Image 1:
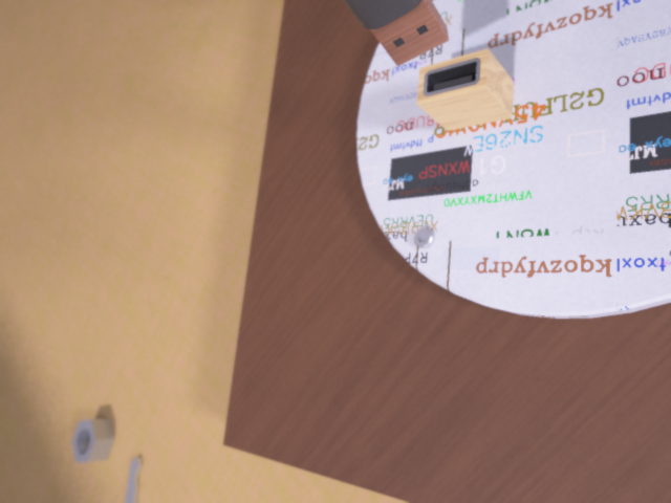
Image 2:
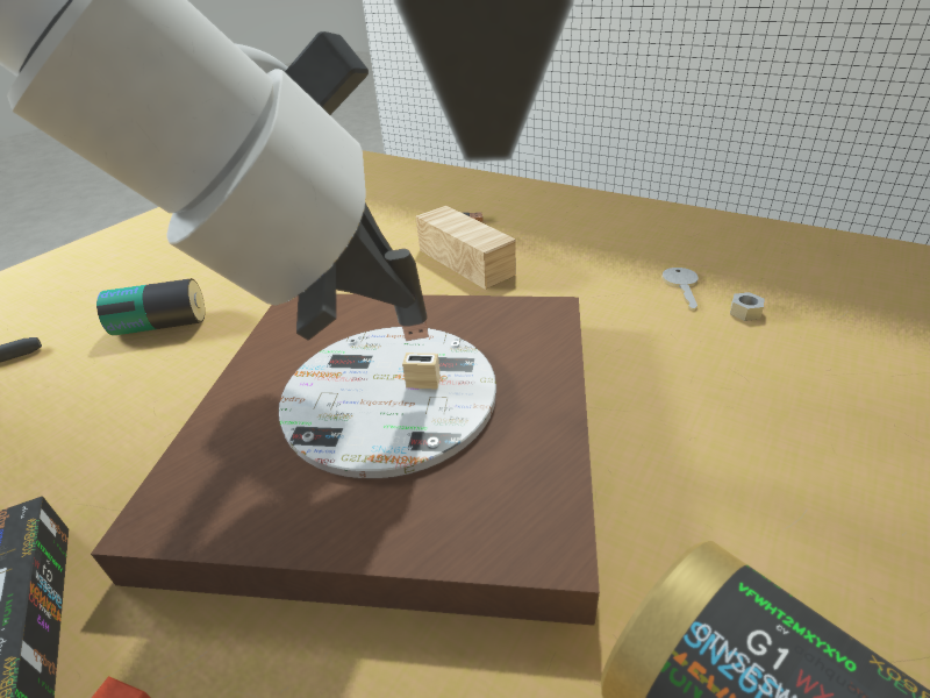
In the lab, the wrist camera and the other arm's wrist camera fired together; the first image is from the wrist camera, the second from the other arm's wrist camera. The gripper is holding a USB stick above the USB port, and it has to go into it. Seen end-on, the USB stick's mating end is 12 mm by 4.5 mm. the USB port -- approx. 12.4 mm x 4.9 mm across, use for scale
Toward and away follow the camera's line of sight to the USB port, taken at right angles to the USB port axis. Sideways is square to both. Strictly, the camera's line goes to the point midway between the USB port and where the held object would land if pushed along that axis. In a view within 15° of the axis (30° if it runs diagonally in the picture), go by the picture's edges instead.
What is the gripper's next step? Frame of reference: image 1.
Swing the USB stick's back end 8° left and 8° to the near side, pivoting on its leading end. Turn it 15° clockwise, as seen from its back end. Then guide it straight in.
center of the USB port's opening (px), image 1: [451, 77]
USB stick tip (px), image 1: [422, 47]
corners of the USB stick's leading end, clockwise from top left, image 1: [396, 52], [447, 26], [449, 41], [397, 67]
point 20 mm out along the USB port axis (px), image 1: [407, 32]
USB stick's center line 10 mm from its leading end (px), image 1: [399, 13]
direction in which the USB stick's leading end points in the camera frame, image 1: [0.57, 0.39, 0.72]
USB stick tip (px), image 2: [417, 336]
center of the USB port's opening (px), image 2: [420, 358]
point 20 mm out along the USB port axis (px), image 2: [415, 327]
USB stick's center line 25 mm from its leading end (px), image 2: [408, 300]
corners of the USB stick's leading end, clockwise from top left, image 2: [404, 335], [428, 331], [429, 337], [405, 342]
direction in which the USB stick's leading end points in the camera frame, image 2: [0.09, 0.67, 0.74]
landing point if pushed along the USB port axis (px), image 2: [420, 358]
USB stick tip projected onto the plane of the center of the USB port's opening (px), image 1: [451, 77]
